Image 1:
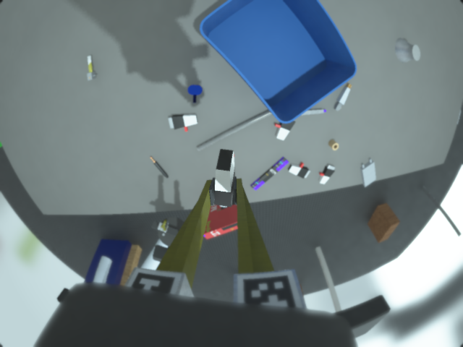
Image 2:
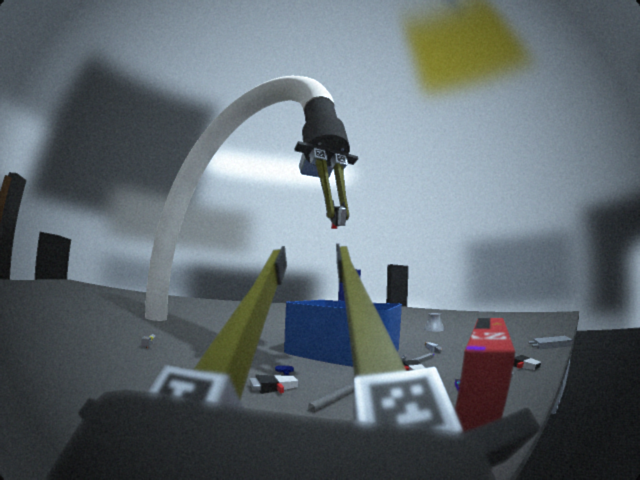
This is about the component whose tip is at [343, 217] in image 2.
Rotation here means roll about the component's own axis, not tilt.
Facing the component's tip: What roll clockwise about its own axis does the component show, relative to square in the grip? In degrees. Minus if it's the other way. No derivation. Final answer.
-8.9
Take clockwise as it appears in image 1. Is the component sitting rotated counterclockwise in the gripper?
No
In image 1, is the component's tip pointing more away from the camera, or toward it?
Away
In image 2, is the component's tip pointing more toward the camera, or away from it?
Toward
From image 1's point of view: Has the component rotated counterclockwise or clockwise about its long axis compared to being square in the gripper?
Clockwise
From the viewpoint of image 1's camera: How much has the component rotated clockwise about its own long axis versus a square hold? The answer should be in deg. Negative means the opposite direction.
8.9
